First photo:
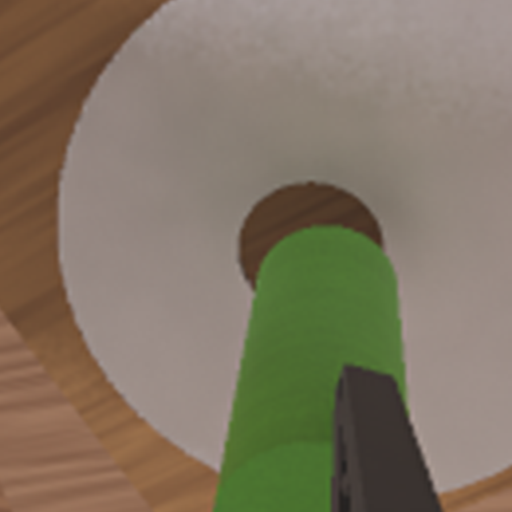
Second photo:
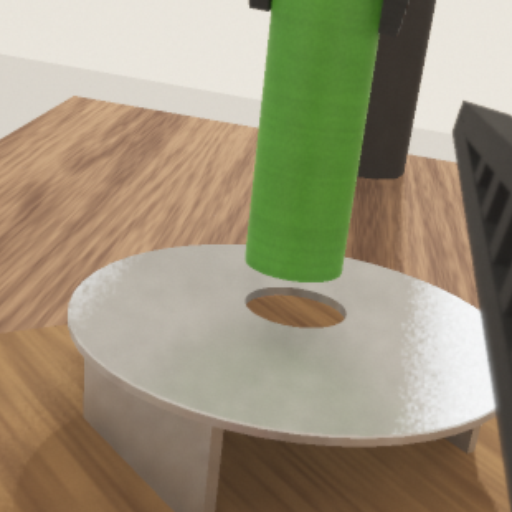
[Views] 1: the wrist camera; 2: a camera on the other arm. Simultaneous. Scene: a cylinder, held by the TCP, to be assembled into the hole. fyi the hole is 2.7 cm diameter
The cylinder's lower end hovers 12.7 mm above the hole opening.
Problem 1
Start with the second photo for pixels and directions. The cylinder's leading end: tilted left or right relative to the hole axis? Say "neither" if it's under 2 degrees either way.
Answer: neither
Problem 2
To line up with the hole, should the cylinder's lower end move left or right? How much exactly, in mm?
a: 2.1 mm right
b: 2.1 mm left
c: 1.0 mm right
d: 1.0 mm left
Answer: a
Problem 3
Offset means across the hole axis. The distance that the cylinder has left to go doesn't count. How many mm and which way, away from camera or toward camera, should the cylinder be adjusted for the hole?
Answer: 3.5 mm away from the camera.
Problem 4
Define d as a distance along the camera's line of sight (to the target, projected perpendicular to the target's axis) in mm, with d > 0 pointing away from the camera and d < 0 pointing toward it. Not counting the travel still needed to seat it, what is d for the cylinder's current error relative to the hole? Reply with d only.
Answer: -3.5
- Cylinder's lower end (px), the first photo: (326, 292)
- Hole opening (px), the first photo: (310, 251)
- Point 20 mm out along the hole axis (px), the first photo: (308, 295)
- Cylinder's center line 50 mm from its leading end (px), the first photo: (319, 442)
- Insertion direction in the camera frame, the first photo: [0.01, -0.56, 0.83]
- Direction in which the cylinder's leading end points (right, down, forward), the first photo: [0.02, -0.56, 0.83]
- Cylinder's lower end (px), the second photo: (293, 264)
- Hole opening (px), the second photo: (296, 306)
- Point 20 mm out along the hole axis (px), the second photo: (306, 234)
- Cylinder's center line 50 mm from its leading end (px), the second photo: (321, 58)
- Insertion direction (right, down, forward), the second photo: [-0.17, 0.87, 0.46]
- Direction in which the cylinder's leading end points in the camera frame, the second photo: [-0.17, 0.88, 0.45]
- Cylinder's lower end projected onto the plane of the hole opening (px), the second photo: (287, 310)
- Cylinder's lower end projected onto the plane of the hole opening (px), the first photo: (327, 264)
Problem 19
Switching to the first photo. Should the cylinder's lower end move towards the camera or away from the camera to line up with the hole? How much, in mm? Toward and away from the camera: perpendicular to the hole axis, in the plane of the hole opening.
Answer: Towards, 2.5 mm
